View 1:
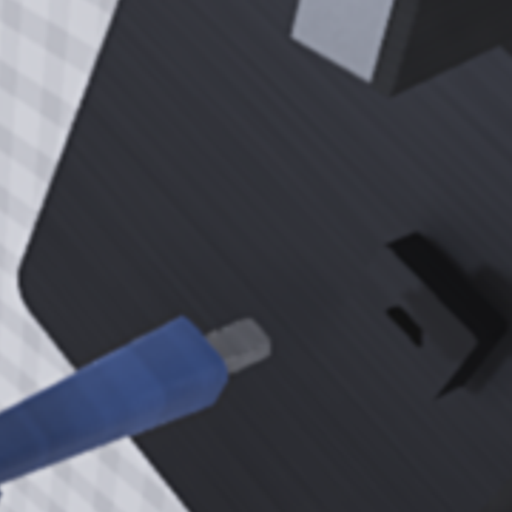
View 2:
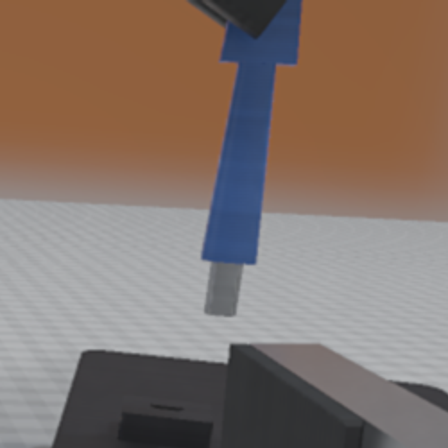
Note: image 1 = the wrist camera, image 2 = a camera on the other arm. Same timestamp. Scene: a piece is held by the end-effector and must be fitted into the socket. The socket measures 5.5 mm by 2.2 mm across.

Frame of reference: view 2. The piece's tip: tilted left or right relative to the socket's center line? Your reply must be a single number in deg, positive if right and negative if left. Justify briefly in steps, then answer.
Tip at [219, 315]
30 mm back along its center line: [249, 113]
If it were straight, that would be at [250, 113]
The difference has a component of 0.8 px left
At about 7.12 px/mm, that's 0.8 / 7.12 = 0.1 mm
Its back end leans asin(0.1 / 30) = 0° that way
So: 0
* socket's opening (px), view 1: [406, 324]
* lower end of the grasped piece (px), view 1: [258, 333]
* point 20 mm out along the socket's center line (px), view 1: [264, 389]
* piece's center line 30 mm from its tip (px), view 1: [23, 438]
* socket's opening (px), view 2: [167, 408]
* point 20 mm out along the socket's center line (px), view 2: [184, 284]
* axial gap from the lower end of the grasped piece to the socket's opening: 15.7 mm
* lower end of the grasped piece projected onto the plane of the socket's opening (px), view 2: [205, 412]
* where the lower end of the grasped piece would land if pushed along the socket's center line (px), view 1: [367, 284]
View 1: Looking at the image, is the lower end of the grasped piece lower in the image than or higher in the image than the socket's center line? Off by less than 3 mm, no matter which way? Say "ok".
higher
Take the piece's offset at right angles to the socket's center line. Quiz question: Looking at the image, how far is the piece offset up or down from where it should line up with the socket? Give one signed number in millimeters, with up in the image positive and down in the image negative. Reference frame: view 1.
+5.4 mm
